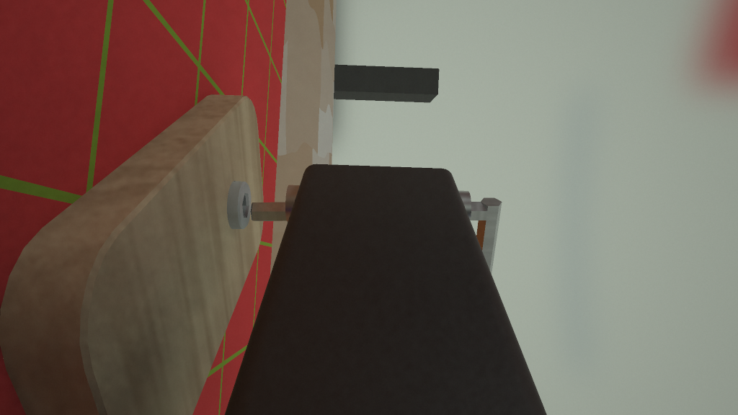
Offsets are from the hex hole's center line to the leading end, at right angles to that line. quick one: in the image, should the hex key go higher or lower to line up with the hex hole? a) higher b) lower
a
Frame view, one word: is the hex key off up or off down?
down
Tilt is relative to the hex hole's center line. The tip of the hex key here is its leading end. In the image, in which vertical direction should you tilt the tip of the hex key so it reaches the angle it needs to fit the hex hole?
Up
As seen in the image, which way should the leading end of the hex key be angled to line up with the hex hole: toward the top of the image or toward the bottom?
top
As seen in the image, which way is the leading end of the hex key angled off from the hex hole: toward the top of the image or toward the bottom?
bottom
